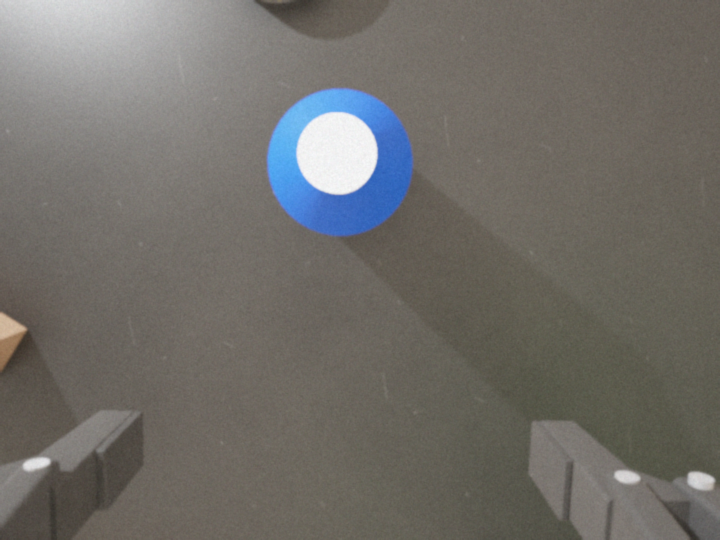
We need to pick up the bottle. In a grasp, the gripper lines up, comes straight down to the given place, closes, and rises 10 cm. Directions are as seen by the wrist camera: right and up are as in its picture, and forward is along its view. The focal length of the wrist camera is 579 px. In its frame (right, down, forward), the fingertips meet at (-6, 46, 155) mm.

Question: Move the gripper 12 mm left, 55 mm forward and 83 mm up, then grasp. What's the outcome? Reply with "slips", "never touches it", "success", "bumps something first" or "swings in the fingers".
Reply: success
